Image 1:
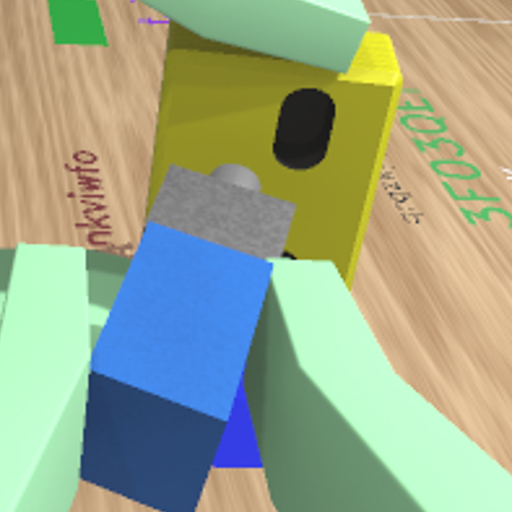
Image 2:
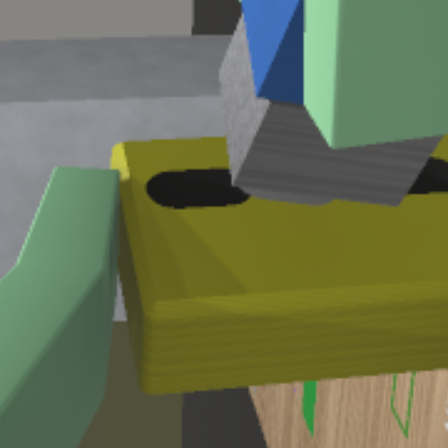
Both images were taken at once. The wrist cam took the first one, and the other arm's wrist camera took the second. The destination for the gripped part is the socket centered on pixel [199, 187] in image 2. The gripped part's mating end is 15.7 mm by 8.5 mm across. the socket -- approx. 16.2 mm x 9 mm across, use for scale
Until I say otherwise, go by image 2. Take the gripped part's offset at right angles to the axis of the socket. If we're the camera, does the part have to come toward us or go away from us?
away from us

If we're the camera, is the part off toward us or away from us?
toward us

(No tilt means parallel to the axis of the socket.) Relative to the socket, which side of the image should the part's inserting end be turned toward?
Right

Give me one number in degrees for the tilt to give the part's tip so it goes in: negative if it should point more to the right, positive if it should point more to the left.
-12°

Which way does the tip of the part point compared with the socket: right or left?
Left

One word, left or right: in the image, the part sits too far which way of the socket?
right

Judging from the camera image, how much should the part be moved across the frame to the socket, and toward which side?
11.7 mm toward the left

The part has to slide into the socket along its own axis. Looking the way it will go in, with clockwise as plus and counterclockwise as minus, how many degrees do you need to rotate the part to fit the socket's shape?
-5°

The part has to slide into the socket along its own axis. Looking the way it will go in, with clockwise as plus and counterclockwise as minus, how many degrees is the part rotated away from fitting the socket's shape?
+5°

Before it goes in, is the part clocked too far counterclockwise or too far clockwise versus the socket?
clockwise

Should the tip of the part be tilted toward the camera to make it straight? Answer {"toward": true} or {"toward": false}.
{"toward": true}

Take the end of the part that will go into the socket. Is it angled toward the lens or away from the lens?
Away from the lens
